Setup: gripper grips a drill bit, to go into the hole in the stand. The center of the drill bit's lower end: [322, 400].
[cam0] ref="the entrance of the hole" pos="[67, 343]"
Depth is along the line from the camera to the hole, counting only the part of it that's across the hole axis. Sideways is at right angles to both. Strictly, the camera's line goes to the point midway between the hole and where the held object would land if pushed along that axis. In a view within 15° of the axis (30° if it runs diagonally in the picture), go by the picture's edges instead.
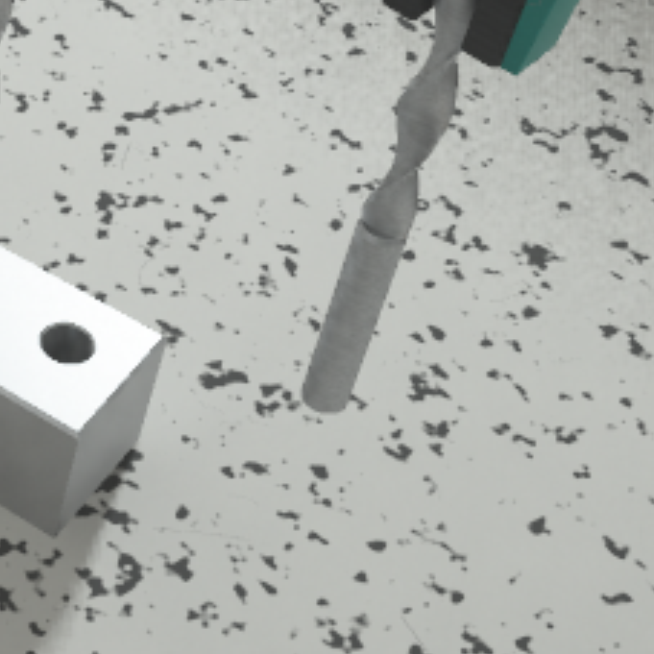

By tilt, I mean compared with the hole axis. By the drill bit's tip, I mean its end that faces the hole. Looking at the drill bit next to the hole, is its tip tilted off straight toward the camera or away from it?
Its tip is tilted off toward the camera.
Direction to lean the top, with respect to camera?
Toward the camera.
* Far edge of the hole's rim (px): [74, 325]
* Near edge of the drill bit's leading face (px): [319, 412]
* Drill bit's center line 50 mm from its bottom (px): [401, 174]
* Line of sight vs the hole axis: 43°
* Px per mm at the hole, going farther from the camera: 4.1
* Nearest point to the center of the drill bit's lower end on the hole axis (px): [69, 334]
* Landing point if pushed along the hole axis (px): [319, 409]
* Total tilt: 4°
